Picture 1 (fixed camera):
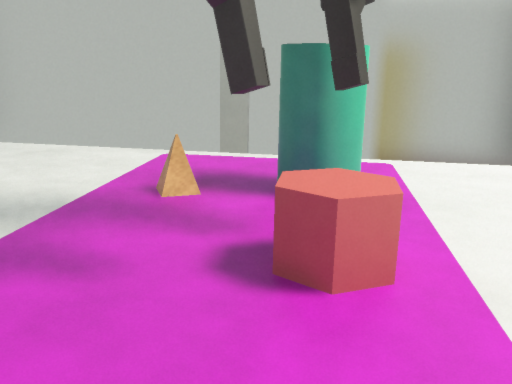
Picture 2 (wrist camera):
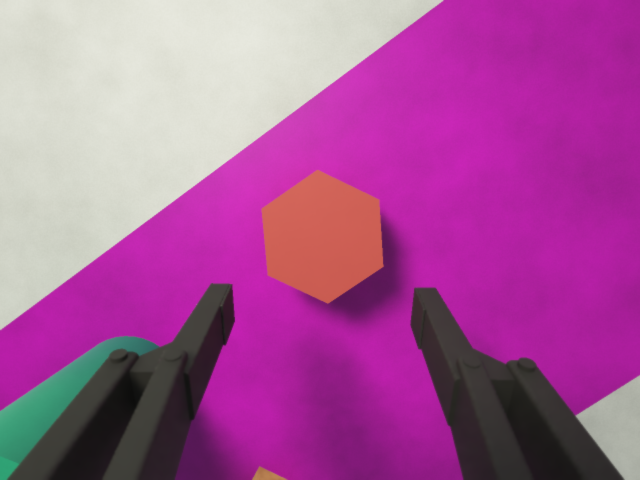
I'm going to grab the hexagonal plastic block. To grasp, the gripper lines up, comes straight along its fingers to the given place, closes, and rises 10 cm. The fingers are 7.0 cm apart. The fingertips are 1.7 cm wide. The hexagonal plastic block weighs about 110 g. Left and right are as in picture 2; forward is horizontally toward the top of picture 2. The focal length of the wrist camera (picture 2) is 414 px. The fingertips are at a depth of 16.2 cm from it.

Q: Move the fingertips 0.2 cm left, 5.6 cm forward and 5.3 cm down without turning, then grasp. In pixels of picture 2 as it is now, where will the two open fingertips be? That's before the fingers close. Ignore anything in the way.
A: (250, 166) and (389, 168)

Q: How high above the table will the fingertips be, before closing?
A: 3.4 cm

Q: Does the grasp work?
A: No

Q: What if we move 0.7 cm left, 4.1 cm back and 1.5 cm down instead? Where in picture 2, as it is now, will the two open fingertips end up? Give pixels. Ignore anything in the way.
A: (227, 385) and (385, 388)

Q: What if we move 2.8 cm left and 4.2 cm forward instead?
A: (157, 194) and (340, 198)
